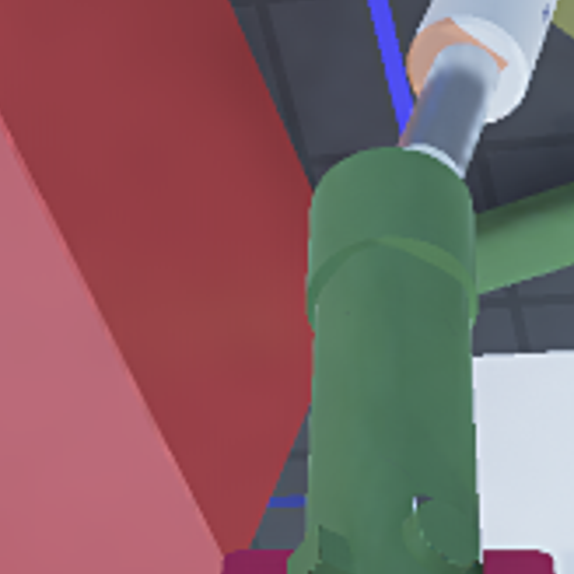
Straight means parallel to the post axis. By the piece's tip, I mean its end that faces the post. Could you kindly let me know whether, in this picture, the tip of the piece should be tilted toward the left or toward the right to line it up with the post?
The tip should be tilted toward the right.
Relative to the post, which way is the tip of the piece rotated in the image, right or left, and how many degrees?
Left, 13 degrees
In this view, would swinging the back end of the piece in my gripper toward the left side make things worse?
No
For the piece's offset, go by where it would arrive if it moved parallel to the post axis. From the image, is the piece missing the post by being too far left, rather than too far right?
Yes
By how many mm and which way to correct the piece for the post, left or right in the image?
1.4 mm right
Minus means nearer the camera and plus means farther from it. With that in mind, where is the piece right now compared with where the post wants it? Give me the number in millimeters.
-2.6 mm
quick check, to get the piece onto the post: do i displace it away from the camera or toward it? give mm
away from the camera, 2.6 mm
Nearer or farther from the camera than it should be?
nearer
